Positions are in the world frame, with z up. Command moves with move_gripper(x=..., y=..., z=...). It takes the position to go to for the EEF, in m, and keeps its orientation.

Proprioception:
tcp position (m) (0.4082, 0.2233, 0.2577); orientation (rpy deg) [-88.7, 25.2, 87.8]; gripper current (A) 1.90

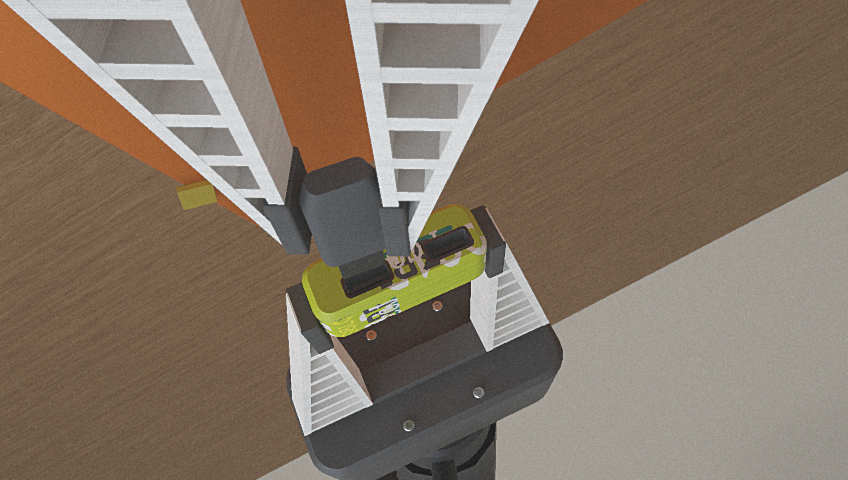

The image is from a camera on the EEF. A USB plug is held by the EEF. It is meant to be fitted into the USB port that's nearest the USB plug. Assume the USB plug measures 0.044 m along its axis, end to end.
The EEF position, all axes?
(0.4082, 0.2233, 0.2577)
